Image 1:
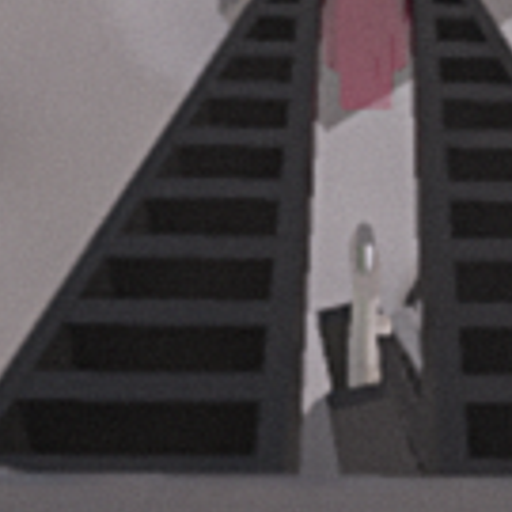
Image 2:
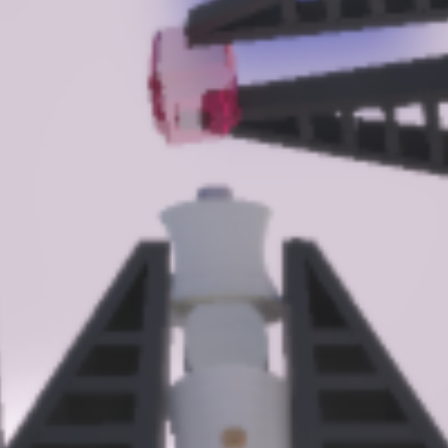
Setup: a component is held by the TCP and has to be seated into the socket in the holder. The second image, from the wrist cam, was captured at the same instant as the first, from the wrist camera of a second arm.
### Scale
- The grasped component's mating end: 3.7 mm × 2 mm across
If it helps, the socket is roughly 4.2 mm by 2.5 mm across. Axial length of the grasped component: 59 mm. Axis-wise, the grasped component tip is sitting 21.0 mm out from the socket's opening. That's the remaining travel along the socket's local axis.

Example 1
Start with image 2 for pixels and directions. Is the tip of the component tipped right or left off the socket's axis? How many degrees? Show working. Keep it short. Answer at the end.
Tip at (215, 194)
30 mm back along its center line: (225, 347)
If it were straight, that would be at (218, 350)
The difference has a component of 7.1 px right
At about 12.47 px/mm, that's 7.1 / 12.47 = 0.6 mm
Its back end leans asin(0.6 / 30) = 1° that way, so its tip points left
So: Left, 1°

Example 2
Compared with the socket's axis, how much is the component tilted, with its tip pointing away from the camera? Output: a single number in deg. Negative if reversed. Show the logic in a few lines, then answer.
If it were straight, the component would be seen about 25° from end-on
It's seen about 24° from end-on
Its back end leans 25 - 24 = 1° toward the camera, so its tip points away from the camera
So: 1

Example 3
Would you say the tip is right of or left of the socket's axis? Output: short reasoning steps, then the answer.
Tip at (215, 194), socket at (193, 120)
Gap along the axis ≈ 21.0 mm
Pushed straight in, it lands at (213, 118)
Its miss has a component of 19.6 px right
Scale that way ≈ 8.62 px/mm
Offset = 19.6 / 8.62 = 2.3 mm
So: Right

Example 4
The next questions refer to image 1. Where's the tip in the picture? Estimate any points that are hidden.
(365, 234)

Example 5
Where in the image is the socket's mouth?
(365, 86)

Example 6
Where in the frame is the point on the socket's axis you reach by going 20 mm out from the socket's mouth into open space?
(364, 213)

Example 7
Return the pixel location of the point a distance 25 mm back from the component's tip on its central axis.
(363, 369)

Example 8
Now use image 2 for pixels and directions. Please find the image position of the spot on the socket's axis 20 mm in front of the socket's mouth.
(192, 192)

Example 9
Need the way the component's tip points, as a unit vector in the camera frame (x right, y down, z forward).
[-0.04, -0.41, 0.91]

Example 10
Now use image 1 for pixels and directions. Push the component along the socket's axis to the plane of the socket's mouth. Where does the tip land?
(366, 100)
